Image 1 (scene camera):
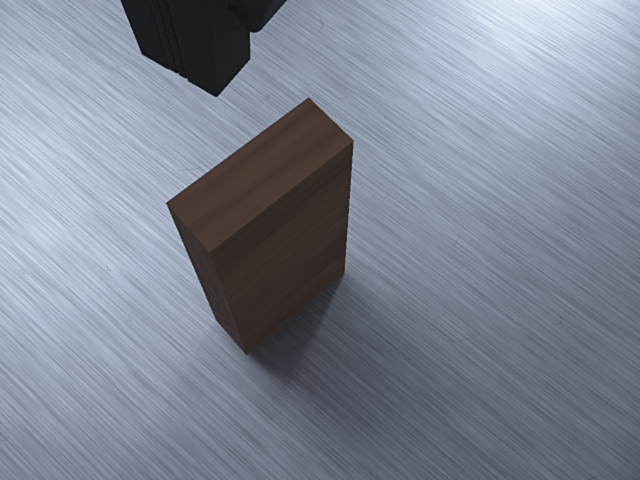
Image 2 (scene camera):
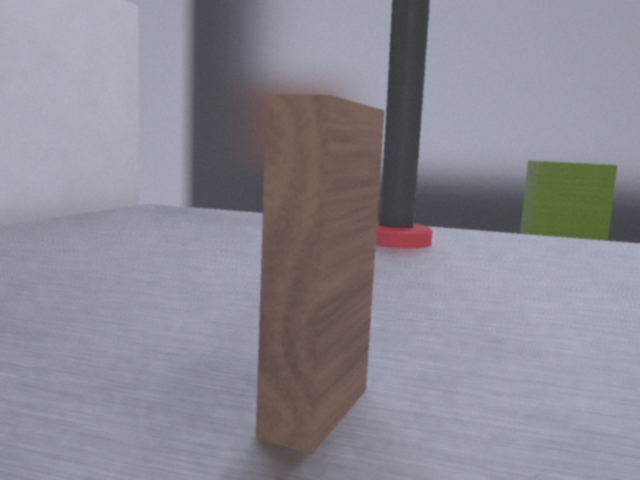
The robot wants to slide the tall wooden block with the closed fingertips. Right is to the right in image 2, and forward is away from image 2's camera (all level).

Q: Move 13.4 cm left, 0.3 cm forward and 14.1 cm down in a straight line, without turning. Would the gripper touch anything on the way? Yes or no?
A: No
